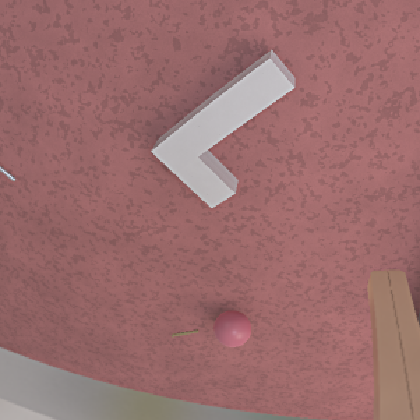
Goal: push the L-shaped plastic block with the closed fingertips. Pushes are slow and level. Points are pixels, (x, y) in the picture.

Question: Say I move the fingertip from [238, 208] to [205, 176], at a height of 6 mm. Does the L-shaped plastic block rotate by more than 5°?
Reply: Yes.
